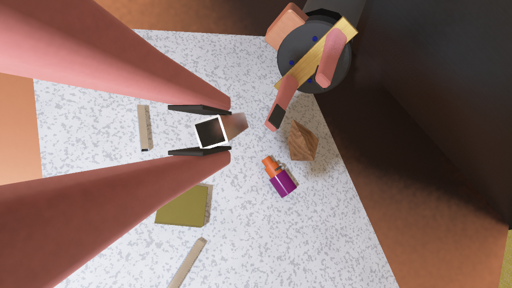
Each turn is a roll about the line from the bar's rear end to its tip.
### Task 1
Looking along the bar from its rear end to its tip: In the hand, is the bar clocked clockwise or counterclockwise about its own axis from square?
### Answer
Counterclockwise
